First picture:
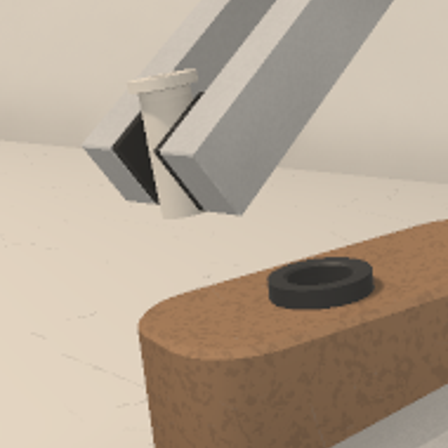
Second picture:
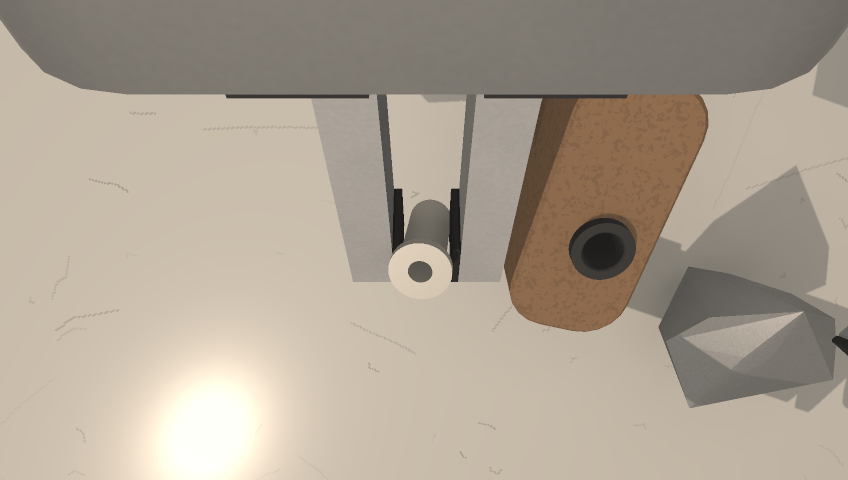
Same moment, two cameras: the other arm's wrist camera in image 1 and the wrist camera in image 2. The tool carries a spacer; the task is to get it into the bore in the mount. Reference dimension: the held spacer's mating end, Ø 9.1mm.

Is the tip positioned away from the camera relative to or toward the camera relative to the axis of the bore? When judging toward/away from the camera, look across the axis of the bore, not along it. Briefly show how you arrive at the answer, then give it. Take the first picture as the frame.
The first picture: tip at (188, 212), bore at (319, 273)
The second picture: tip at (430, 218), bore at (603, 252)
Let g be the gap along the axis, d the offset away from the first picture's camera, and s the offset to the right in the first picture
s ≈ -19.1 mm
In the first picture it looks 12.8 mm out along the axis: 0.96 g + 0.29 d + 0.02 s = 12.8
In the second picture it looks -23.4 mm out along the axis: 0.53 g - 0.8 d - 0.27 s = -23.4
Solving: g = 2.5 mm, d = 37.3 mm
So: Away

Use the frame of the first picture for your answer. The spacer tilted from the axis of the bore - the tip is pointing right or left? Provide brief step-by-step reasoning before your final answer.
Tip at (188, 212)
20 mm back along its center line: (165, 99)
If it were straight, that would be at (172, 98)
The difference has a component of 7.1 px left
At about 5.82 px/mm, that's 7.1 / 5.82 = 1.2 mm
Its rear end leans asin(1.2 / 20) = 3° that way, so its tip points right
So: Right

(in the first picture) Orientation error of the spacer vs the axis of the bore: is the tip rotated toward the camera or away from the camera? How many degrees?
4° toward
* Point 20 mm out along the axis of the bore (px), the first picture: (301, 135)
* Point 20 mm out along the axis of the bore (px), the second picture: (627, 297)
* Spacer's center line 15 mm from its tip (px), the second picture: (424, 249)
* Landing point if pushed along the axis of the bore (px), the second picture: (430, 213)
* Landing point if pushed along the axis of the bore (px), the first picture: (190, 226)
